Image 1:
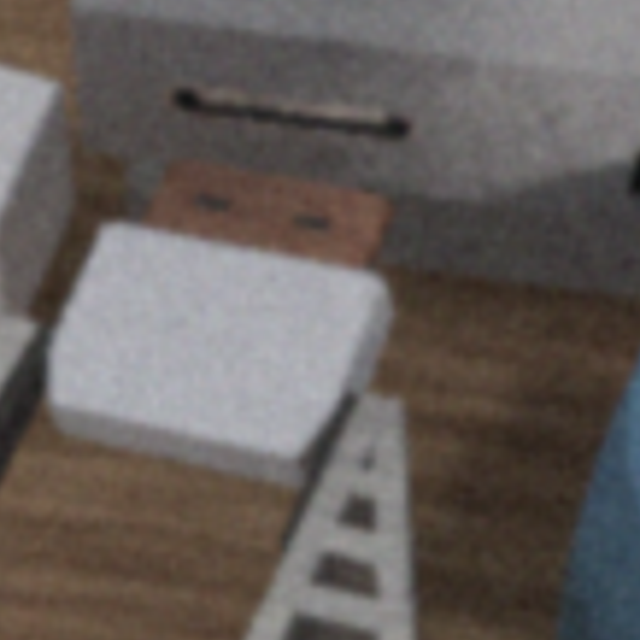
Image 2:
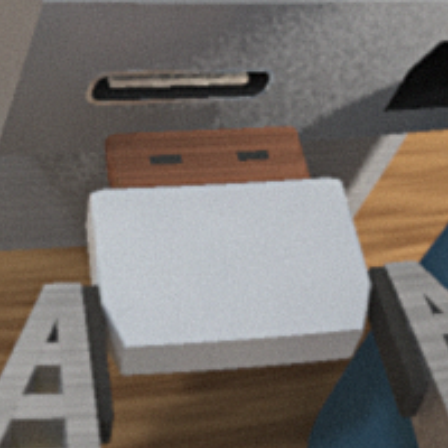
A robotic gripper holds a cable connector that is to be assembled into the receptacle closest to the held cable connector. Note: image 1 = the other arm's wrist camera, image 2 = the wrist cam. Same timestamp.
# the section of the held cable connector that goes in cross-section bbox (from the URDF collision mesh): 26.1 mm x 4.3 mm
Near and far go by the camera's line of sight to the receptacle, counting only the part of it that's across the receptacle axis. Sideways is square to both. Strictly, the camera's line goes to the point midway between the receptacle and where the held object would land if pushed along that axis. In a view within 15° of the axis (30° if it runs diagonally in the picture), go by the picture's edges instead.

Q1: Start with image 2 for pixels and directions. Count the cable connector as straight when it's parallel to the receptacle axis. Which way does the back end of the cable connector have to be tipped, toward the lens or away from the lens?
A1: Away from the lens
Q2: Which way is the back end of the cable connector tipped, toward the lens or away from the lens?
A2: Toward the lens
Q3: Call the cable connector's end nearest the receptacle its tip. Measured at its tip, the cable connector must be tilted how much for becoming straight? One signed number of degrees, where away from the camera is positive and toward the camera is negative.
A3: -6°
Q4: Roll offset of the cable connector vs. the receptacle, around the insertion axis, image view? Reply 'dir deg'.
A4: ccw 12
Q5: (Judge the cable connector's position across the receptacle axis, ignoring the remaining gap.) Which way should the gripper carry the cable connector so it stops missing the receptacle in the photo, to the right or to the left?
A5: It should carry it to the right.
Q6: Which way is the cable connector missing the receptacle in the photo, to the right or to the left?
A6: It's missing it to the left.
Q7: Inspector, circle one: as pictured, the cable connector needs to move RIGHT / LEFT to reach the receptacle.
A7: Right
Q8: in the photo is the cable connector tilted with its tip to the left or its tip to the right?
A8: right
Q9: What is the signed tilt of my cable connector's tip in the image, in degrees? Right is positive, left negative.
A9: 9°
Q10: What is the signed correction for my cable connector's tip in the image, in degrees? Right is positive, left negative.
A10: -9°
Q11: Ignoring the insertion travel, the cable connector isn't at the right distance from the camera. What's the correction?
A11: Bring it closer to the camera.
